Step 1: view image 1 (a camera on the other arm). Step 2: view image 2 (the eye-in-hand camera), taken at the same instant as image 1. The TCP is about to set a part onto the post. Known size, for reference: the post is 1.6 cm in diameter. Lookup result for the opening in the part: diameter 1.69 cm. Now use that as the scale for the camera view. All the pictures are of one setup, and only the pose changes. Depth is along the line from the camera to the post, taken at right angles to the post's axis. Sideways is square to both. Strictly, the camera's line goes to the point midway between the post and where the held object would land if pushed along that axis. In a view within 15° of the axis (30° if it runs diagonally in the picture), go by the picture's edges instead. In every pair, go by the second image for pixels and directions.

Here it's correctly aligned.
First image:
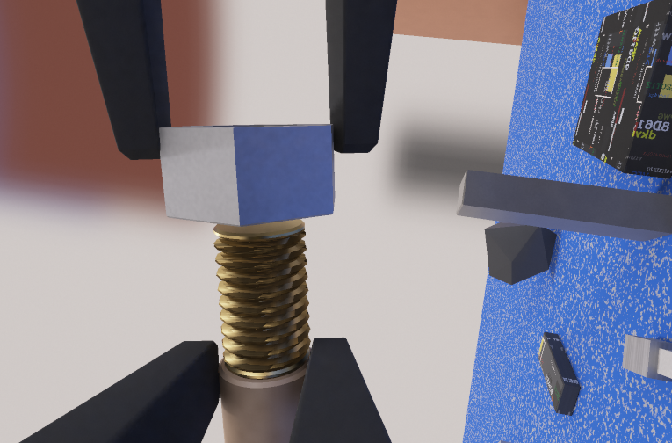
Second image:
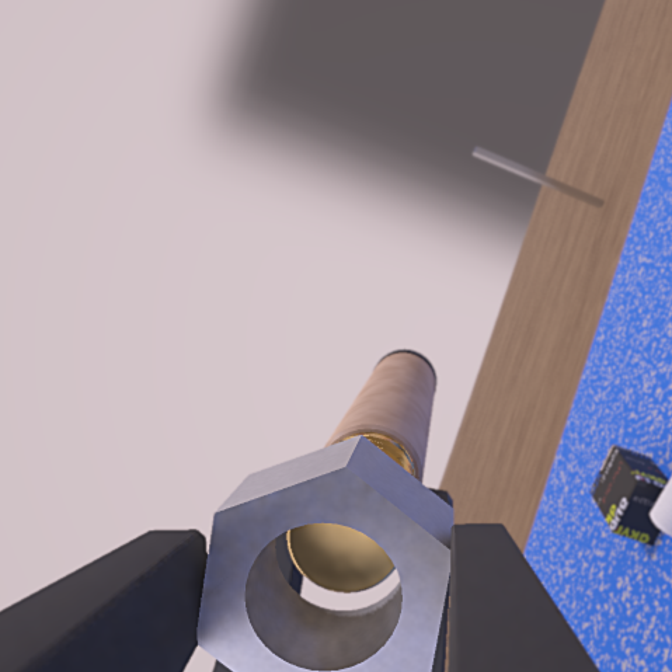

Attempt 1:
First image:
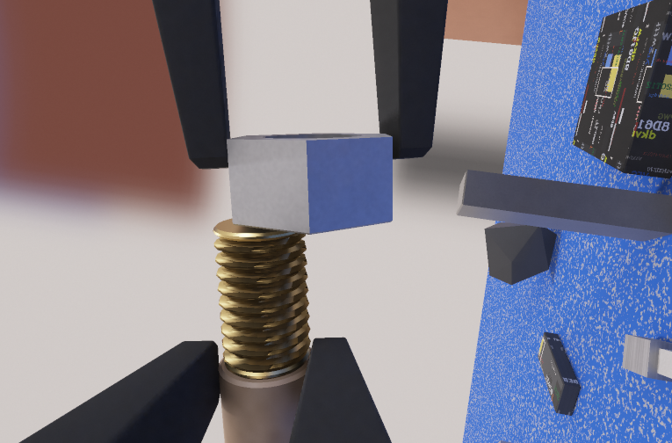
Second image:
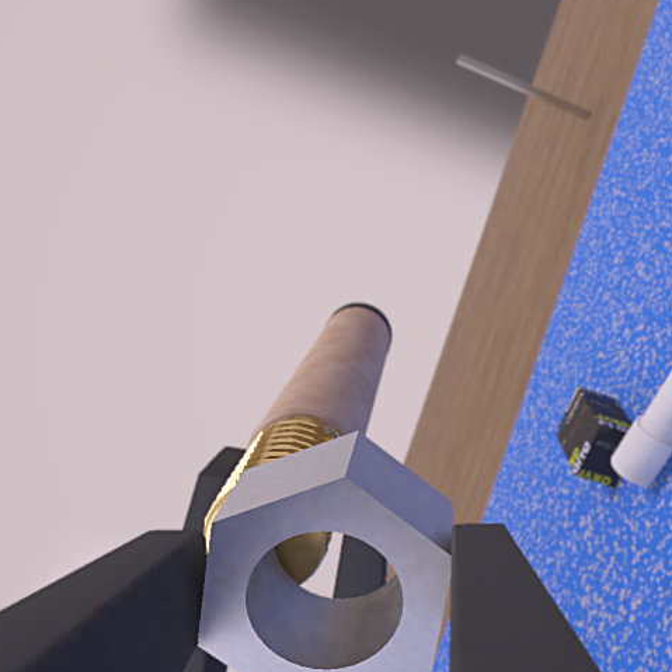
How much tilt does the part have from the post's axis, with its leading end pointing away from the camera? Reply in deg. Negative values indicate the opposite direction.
0

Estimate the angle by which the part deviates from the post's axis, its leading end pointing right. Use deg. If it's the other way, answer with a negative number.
0

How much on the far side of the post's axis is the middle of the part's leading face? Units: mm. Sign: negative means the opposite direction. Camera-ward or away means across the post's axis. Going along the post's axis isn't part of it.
-4.0

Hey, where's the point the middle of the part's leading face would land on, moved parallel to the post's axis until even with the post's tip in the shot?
(342, 535)

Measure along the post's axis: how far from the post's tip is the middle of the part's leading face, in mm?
0.8 mm
